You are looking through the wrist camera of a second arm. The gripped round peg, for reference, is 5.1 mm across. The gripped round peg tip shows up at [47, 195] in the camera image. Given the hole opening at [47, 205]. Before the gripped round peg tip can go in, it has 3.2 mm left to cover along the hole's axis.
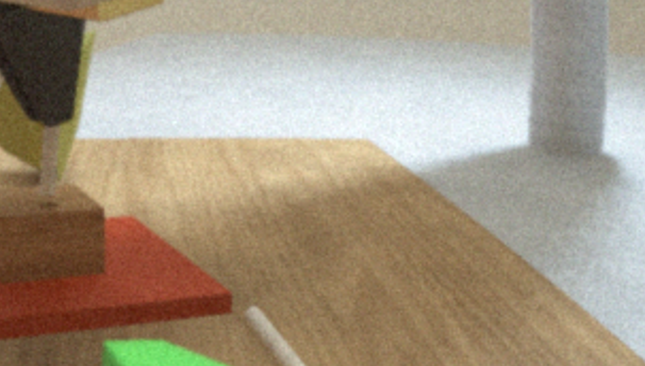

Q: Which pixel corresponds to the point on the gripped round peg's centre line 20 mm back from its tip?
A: [51, 136]
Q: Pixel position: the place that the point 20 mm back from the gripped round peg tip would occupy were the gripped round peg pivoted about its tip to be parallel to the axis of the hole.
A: [44, 136]
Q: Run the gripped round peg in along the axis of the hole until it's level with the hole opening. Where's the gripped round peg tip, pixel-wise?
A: [47, 204]
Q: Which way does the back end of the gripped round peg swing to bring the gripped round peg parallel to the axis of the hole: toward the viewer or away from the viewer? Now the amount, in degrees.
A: Can't tell exactly from this view: somewhere between 22 deg toward and 11 deg away. I'd look again from closer, or from another side.
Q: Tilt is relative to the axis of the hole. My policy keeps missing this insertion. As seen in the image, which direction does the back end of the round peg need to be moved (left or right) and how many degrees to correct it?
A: Left, 6 degrees
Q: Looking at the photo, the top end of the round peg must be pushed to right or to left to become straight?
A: left
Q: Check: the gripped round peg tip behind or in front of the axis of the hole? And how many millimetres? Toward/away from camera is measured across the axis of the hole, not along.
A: Can't tell exactly from this view: somewhere between 7.0 mm in front and 7.0 mm behind. A closer look or another angle would help.
